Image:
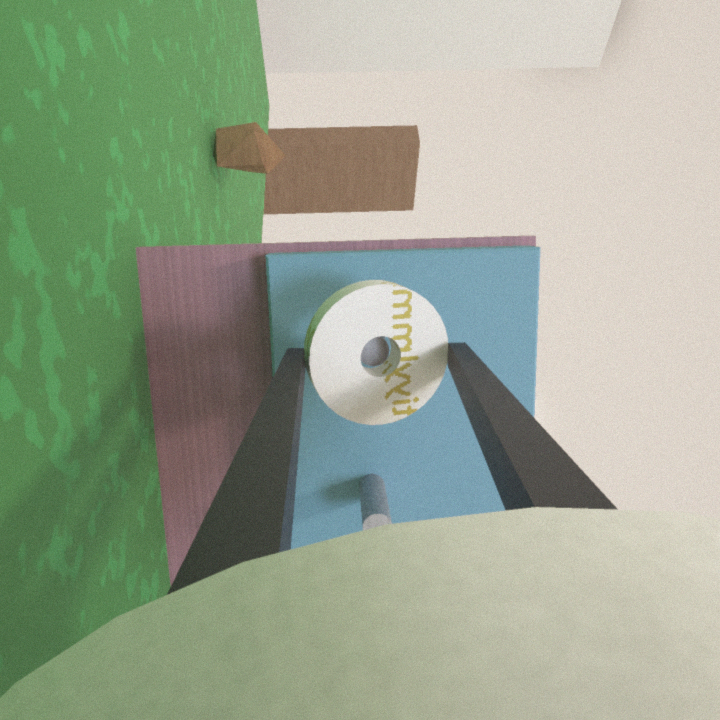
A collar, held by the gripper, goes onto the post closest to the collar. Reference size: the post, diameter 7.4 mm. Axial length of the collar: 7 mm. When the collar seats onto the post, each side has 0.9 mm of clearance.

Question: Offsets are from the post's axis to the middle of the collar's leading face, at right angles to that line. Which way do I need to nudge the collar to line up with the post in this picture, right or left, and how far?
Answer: Right, 1 mm

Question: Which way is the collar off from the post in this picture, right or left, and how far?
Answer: Left, 1 mm

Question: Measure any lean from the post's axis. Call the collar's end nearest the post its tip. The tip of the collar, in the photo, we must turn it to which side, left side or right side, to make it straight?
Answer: right

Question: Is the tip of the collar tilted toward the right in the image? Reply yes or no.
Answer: no

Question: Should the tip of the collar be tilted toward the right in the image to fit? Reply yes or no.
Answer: yes

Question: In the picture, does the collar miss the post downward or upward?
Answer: It misses upward in the picture.
